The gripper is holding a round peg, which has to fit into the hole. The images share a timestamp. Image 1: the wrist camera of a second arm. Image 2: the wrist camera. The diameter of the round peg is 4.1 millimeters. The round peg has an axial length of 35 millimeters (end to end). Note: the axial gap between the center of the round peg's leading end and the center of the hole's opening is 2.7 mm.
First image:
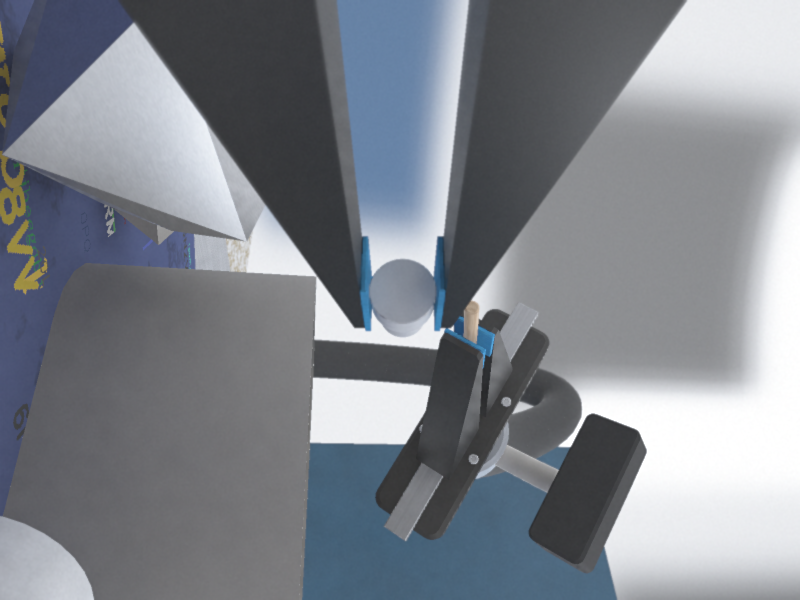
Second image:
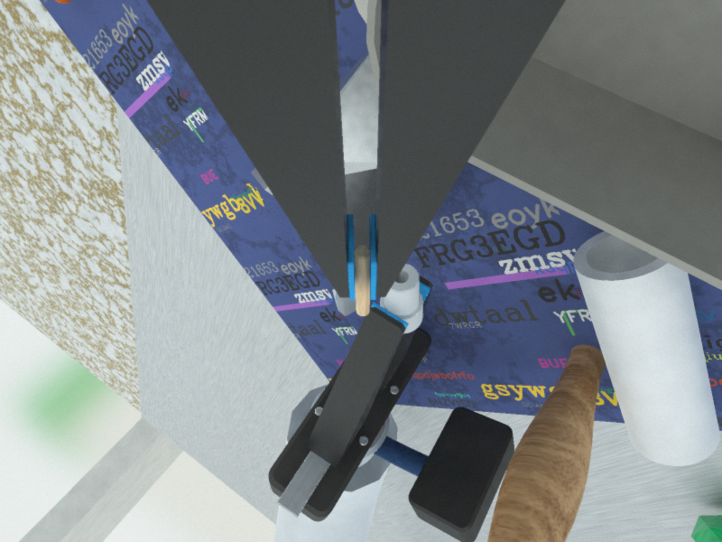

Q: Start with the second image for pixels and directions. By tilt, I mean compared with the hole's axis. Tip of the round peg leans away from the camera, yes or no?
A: Yes
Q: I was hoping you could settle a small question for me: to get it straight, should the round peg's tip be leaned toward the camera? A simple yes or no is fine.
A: Yes
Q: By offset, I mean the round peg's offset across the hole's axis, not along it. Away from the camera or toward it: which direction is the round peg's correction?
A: Away from the camera.
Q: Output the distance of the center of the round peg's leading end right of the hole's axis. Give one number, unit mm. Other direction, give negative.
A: -13
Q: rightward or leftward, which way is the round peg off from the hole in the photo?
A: leftward
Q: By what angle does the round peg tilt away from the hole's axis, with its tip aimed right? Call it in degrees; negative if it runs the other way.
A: -4
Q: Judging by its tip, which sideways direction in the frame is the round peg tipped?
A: Left
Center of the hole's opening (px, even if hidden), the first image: (402, 315)
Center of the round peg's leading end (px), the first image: (471, 307)
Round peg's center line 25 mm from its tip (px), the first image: (470, 337)
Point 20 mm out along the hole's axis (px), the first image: (402, 330)
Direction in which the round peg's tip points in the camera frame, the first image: [-0.09, -0.36, -0.93]
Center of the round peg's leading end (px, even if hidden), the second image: (363, 310)
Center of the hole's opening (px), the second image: (400, 276)
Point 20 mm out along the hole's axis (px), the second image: (399, 235)
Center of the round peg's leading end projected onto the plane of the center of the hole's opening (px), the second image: (363, 315)
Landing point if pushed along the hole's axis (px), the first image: (473, 304)
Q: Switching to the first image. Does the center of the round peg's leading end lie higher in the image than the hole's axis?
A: Yes
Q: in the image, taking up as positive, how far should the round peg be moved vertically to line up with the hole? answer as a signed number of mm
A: -3 mm
